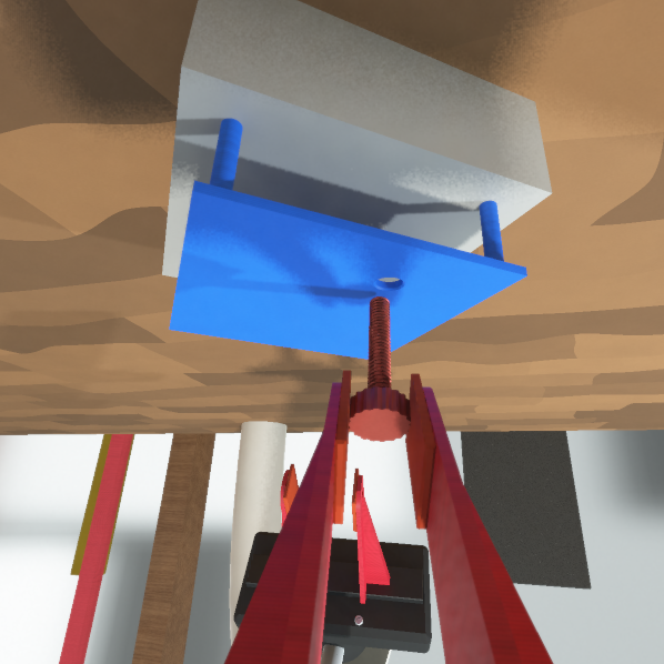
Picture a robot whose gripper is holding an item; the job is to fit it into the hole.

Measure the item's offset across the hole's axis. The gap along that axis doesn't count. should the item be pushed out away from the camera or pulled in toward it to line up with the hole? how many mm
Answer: pulled in toward the camera, 7.2 mm
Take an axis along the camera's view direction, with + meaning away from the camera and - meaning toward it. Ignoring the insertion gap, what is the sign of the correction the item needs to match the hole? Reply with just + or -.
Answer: -
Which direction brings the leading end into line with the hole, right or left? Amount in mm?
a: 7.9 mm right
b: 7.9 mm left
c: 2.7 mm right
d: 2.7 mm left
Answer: c
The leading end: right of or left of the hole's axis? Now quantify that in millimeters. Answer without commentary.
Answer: left, 2.7 mm
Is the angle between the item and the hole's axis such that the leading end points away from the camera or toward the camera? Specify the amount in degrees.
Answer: away, 23 degrees
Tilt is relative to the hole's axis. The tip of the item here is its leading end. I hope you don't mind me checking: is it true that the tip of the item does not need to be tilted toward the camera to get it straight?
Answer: No
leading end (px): [379, 303]
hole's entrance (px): [389, 284]
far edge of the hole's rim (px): [389, 290]
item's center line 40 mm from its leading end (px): [379, 425]
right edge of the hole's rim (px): [402, 284]
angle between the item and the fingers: 25 degrees
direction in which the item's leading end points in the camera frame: [0.05, -0.69, 0.72]
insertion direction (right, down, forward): [0.03, -0.91, 0.40]
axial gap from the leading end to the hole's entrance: 2.6 mm
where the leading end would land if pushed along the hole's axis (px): [379, 294]
